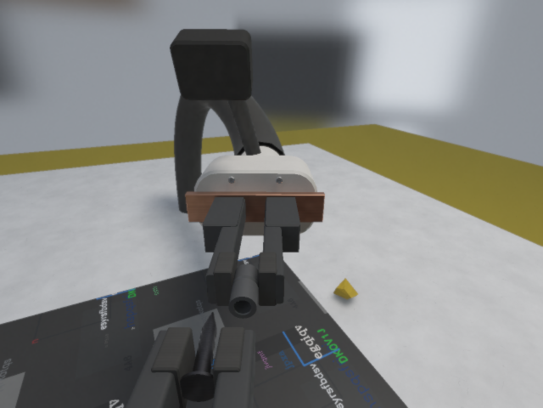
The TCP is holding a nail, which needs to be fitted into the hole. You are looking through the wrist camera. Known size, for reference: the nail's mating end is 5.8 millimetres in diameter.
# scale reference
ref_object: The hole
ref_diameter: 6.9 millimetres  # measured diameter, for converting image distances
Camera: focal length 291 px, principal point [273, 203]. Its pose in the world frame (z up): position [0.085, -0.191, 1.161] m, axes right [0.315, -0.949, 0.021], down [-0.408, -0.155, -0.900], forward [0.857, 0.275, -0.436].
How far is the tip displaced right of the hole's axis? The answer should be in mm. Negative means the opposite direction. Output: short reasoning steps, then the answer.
Tip at [212, 312], hole at [242, 307]
Gap along the axis ≈ 0.2 mm
Pushed straight in, it lands at [212, 312]
Its miss has a component of 28.5 px left
Scale that way ≈ 2.48 px/mm
Offset = 28.5 / 2.48 = 11.5 mm
Answer: -11.5
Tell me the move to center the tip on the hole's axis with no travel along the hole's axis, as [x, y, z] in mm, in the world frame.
[4.0, -11.5, 2.6]
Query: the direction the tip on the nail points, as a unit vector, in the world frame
[0.93, 0.37, -0.05]
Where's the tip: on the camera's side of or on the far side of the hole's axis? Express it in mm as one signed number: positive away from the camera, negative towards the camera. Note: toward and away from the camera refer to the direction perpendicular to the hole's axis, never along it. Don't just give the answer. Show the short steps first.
Tip at [212, 312], hole at [242, 307]
Gap along the axis ≈ 0.2 mm
Pushed straight in, it lands at [212, 312]
Its miss has a component of 9.3 px away from the camera
Scale that way ≈ 1.91 px/mm
Offset = 9.3 / 1.91 = 4.9 mm
Answer: 4.9
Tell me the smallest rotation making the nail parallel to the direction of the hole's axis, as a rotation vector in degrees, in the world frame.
[0, 0, -3]
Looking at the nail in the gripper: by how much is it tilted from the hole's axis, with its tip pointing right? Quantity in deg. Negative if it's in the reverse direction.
-3
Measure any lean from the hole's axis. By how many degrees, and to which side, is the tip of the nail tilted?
3° to the left
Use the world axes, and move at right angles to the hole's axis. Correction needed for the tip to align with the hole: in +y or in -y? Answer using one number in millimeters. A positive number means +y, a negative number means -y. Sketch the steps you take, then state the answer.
Move right ≈ 11.5 mm, along [0.31, -0.93, -0.19]
Move away from the camera ≈ -4.9 mm, along [-0.10, 0.16, -0.98]
y: 11.5 × -0.93 + -4.9 × 0.16 = -11.5 mm
Answer: -11.5
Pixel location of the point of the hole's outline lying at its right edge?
[251, 309]
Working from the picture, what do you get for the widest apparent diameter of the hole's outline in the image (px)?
17
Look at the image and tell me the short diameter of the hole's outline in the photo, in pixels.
13
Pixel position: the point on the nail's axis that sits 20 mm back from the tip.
[204, 355]
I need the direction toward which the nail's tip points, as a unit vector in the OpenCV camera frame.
[-0.05, -0.39, 0.92]
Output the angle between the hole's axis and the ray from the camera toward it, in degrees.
43
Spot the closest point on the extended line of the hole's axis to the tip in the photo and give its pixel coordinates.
[242, 308]
